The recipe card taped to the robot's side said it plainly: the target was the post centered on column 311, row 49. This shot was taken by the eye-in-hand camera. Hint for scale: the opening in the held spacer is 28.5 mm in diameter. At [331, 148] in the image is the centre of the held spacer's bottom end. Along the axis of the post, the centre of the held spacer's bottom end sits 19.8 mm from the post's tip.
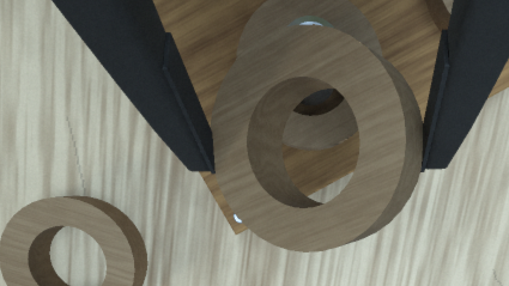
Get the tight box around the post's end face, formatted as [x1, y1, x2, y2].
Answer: [286, 21, 336, 76]
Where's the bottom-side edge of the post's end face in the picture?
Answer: [311, 76]
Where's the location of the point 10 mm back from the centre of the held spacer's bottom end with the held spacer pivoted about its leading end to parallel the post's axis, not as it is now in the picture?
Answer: [332, 145]
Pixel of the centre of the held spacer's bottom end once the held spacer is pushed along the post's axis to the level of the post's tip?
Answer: [328, 151]
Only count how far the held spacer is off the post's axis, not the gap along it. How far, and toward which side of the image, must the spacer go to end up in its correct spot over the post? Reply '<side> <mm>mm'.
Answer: left 4.5mm
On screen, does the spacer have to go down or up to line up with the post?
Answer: Up
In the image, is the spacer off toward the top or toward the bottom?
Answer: Bottom
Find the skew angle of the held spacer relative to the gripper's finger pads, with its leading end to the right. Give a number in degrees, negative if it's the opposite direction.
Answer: 21
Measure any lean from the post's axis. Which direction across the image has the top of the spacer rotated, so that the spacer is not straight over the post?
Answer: Left
